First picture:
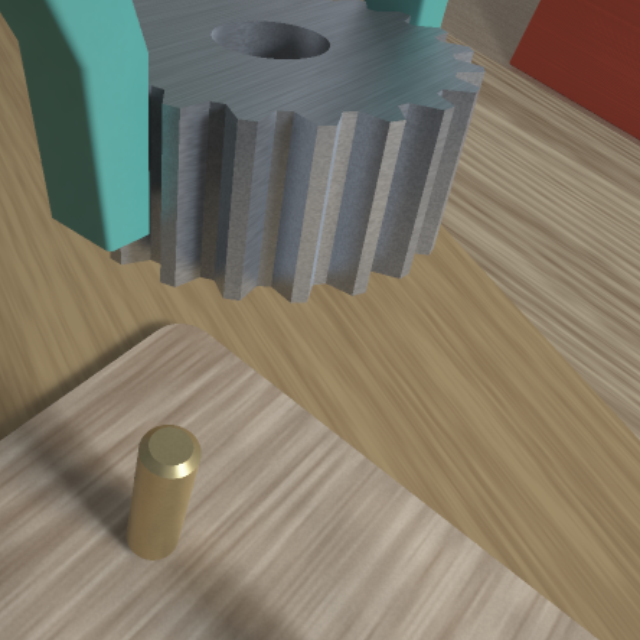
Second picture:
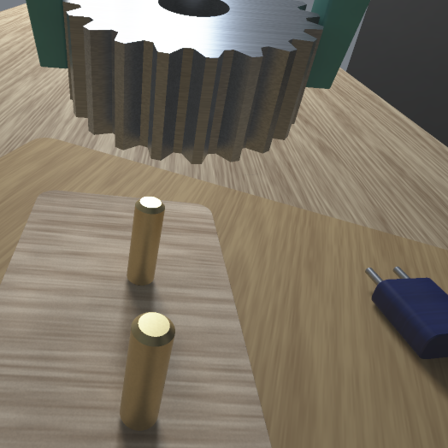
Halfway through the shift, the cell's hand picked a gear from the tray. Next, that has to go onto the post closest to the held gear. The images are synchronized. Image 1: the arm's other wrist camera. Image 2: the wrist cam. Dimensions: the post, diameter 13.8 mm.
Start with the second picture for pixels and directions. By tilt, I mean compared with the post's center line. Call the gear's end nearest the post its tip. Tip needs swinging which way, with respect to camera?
Toward the camera.
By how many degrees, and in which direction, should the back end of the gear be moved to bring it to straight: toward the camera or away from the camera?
11°, away from the camera
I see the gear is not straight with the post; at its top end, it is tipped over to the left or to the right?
It is tipped to the left.
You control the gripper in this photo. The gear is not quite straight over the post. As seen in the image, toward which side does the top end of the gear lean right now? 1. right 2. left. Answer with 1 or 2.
2
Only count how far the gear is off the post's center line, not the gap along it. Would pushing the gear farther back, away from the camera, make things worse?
Yes
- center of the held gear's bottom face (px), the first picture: (254, 194)
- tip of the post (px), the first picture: (171, 446)
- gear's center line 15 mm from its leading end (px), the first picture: (265, 89)
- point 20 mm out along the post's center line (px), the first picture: (182, 391)
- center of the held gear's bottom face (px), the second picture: (183, 97)
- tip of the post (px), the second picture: (154, 324)
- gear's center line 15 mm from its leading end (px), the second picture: (190, 35)
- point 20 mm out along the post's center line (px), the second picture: (162, 273)
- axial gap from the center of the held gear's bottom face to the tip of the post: 0.0706 m
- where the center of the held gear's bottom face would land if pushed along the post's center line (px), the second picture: (149, 313)
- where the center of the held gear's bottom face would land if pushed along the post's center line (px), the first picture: (190, 454)
